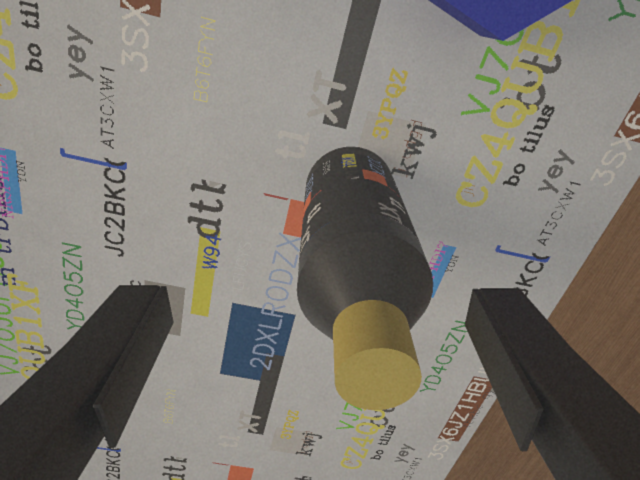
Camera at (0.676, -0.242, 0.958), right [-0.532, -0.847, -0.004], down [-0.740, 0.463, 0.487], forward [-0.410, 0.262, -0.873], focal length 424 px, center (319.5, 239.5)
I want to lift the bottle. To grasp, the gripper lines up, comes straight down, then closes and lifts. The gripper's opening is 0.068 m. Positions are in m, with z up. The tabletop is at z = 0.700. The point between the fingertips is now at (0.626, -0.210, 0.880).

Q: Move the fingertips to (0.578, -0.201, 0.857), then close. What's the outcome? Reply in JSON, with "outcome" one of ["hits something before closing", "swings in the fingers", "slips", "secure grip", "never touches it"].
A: {"outcome": "secure grip"}

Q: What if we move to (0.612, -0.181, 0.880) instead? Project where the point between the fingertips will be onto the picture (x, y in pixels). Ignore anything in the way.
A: (254, 387)

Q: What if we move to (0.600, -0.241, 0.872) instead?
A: (480, 301)
